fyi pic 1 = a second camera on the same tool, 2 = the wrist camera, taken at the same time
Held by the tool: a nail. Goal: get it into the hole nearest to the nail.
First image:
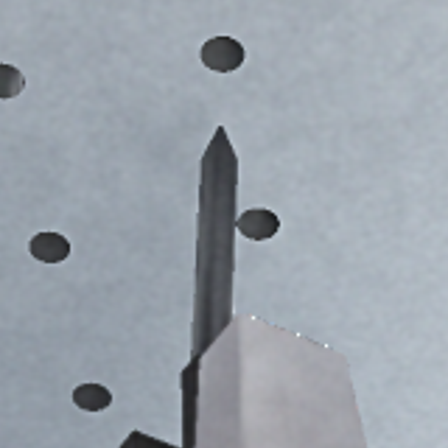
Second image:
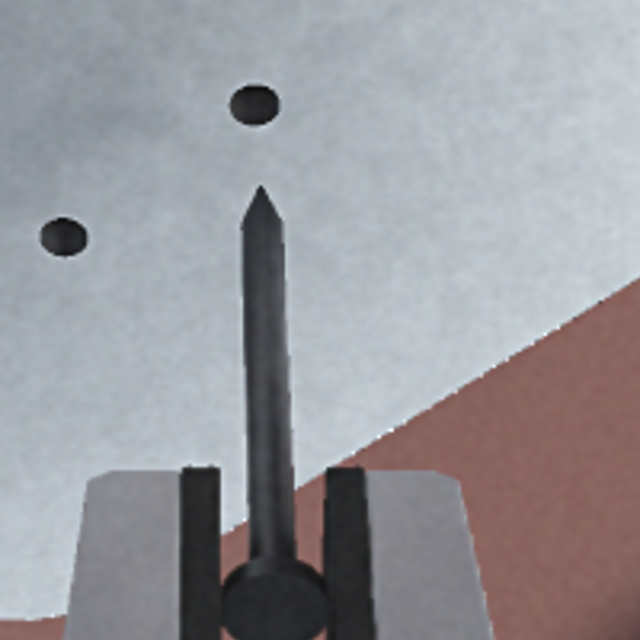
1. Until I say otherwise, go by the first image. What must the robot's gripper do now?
It's lined up and straight, so push it straight in.
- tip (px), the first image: (220, 127)
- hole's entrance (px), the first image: (222, 54)
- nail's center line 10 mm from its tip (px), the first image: (215, 245)
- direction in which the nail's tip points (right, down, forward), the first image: [0.05, -0.63, 0.77]
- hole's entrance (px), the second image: (254, 105)
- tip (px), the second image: (260, 188)
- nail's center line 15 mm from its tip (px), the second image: (267, 390)
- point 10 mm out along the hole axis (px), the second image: (258, 225)
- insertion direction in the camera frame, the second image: [0.00, -0.61, 0.79]
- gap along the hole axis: 0.70 cm
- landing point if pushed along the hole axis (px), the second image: (257, 105)
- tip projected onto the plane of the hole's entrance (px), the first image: (223, 52)
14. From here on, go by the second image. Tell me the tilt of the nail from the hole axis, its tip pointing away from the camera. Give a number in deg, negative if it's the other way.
0
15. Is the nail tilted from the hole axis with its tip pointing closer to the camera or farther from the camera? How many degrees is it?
0 degrees
